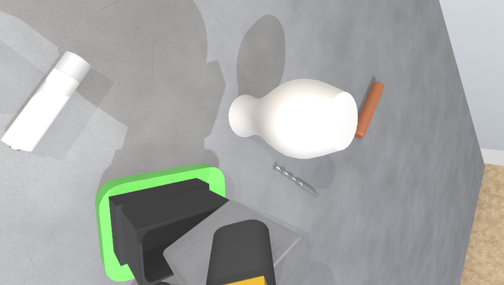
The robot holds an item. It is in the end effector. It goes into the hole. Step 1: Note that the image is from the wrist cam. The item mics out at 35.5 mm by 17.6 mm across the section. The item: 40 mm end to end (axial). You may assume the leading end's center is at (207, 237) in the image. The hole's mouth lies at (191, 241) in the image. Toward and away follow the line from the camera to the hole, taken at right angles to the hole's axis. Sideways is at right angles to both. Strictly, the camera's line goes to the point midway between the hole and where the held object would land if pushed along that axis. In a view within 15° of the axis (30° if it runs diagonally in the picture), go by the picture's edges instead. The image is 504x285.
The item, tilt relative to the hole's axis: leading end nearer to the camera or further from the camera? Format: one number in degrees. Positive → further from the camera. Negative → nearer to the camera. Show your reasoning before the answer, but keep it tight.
Leading end at (207, 237)
10 mm back along its center line: (219, 248)
If it were straight, that would be at (219, 248)
The difference has a component of 0.1 px further from the camera
At about 1.84 px/mm, that's 0.1 / 1.84 = 0.1 mm
Its rear end leans asin(0.1 / 10) = 1° that way, so its leading end points nearer to the camera
So: -1
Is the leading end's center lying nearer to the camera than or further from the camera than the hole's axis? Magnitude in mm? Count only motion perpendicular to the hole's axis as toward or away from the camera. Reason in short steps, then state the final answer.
Leading end at (207, 237), hole at (191, 241)
Gap along the axis ≈ 1.9 mm
Pushed straight in, it lands at (204, 236)
Its miss has a component of 7.2 px further from the camera
Scale that way ≈ 1.83 px/mm
Offset = 7.2 / 1.83 = 3.9 mm
So: 3.9 mm further
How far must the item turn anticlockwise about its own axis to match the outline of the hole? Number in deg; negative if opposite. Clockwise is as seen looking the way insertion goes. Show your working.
Across its leading end, its midline runs from (170, 267) to (237, 212)
Matched to the hole, that would run from (166, 253) to (239, 224)
So it's rolled about 21° anticlockwise
So: -21
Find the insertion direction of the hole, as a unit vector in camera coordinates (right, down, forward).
[-0.64, -0.11, 0.76]
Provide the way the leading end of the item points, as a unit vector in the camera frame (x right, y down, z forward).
[-0.64, -0.12, 0.76]
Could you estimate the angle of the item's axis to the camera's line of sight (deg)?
41
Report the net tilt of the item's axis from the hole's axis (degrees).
0
